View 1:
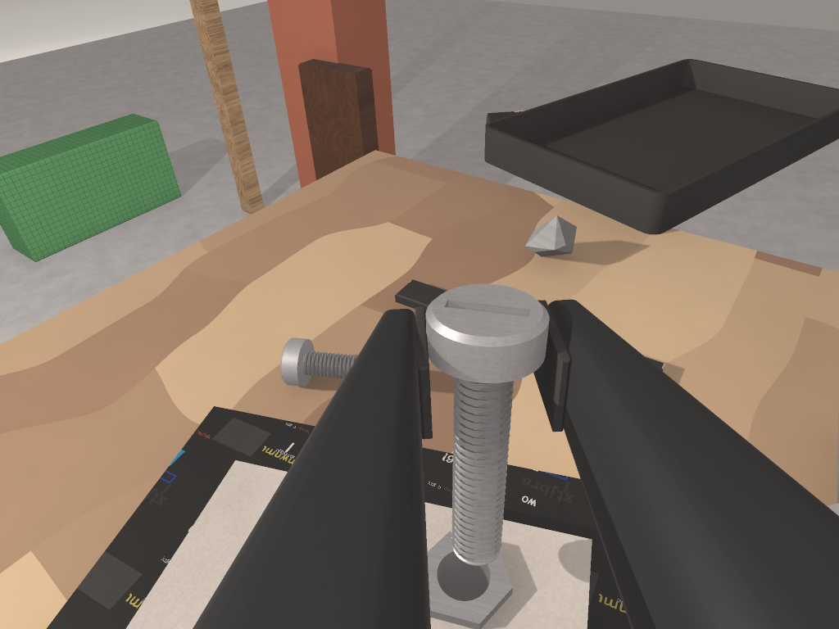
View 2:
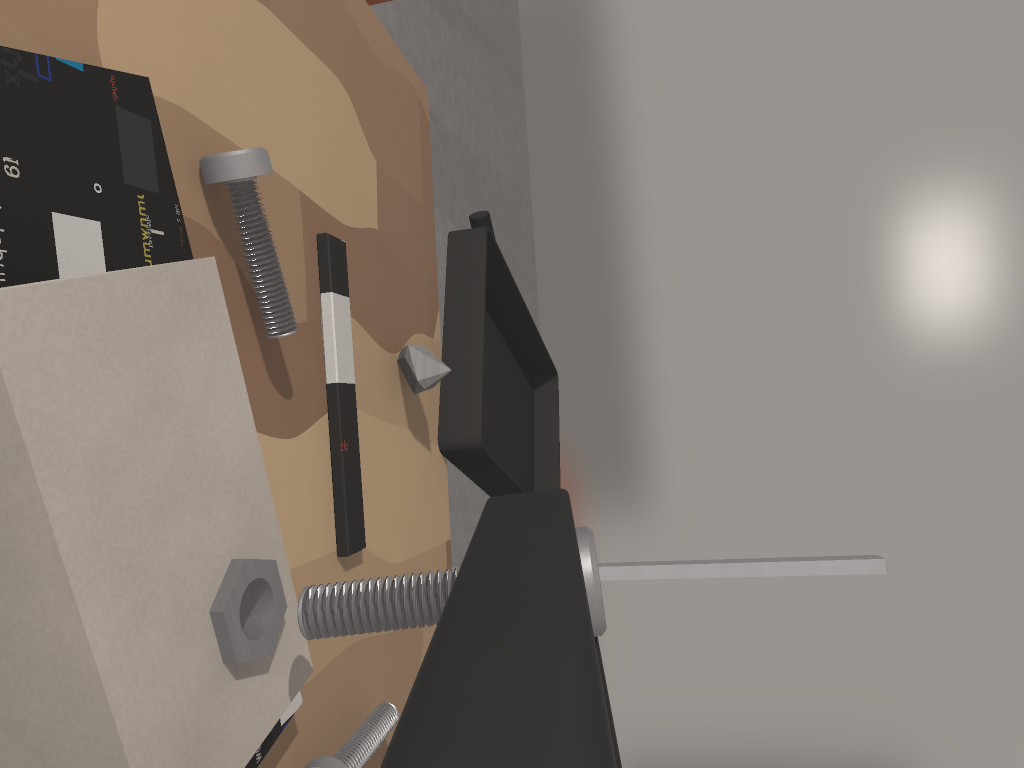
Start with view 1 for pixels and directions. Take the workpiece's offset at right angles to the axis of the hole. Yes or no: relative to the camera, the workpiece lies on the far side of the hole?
Yes

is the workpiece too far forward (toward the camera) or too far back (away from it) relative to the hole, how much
too far back, 1 mm

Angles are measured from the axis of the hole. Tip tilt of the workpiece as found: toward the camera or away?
As found, the tip is tilted 8.4° toward the camera.

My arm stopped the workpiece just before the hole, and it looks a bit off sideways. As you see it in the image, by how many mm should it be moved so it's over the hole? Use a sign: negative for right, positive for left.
+2 mm

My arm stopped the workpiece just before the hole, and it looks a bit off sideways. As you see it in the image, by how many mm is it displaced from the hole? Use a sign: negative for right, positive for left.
-2 mm

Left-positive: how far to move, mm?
2 mm
